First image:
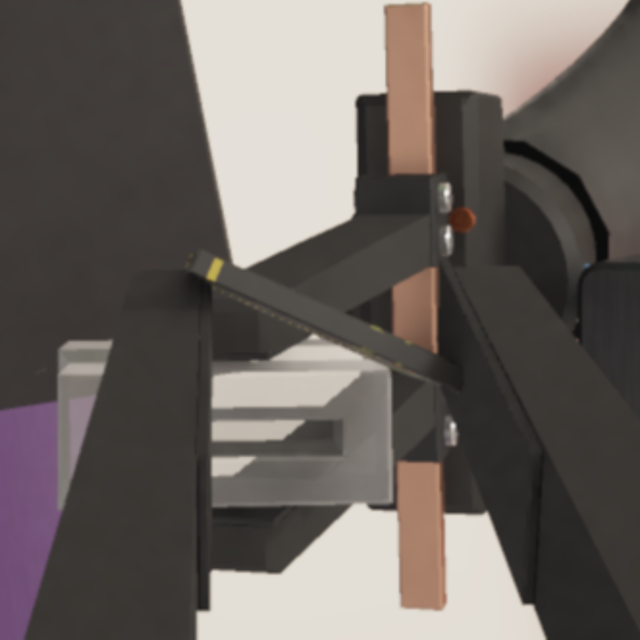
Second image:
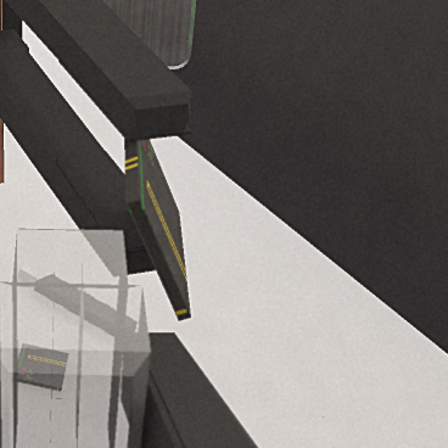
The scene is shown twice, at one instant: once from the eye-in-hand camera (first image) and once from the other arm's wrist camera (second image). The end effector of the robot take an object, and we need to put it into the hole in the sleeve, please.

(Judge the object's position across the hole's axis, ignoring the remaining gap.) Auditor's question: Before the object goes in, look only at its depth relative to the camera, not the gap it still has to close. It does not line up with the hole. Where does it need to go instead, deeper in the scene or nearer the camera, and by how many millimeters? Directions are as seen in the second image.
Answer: Deeper in the scene, 5 mm

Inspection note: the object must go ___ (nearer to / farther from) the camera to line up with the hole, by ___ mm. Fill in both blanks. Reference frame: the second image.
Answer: Farther from, 5 mm

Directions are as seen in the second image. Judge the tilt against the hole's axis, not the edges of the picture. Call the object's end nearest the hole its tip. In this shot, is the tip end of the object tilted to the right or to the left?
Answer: It's tilted to the left.

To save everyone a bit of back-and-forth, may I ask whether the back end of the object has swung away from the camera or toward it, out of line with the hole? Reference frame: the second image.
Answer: Toward

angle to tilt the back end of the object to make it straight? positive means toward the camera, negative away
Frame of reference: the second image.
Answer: -2°

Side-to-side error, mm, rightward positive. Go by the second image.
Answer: 15 mm

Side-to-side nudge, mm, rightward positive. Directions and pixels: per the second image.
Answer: -15 mm
